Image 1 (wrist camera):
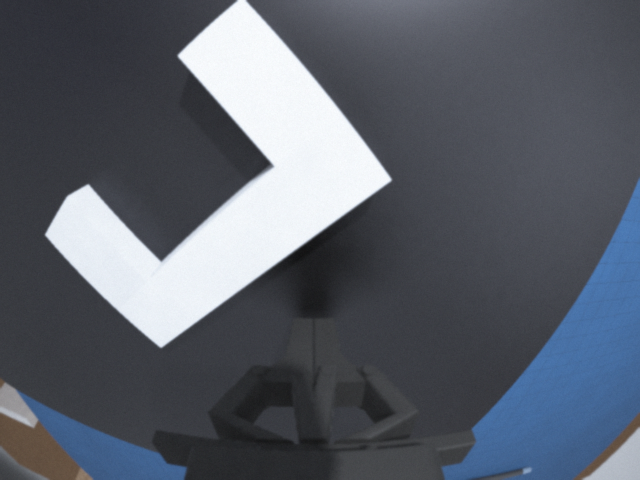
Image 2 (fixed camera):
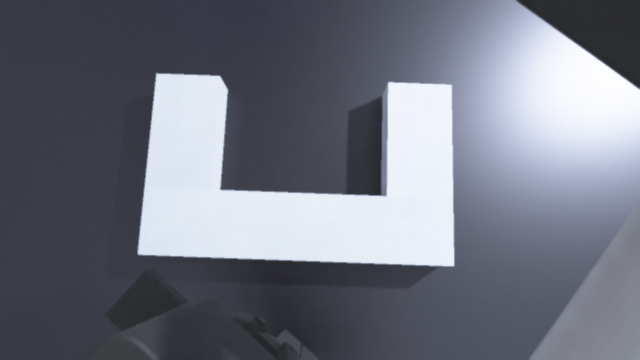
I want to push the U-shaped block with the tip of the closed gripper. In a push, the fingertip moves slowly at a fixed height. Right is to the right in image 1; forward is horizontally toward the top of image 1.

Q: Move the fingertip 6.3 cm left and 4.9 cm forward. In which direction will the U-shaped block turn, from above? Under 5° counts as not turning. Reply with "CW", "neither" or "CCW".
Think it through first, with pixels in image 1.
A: The push goes from (313, 331) to (162, 236).
In image 1, it goes mostly left.
The center of mass is at (201, 216).
The push's line passes below the center of mass.
Pushing left, below the center of mass, turns it clockwise.
Answer: CW
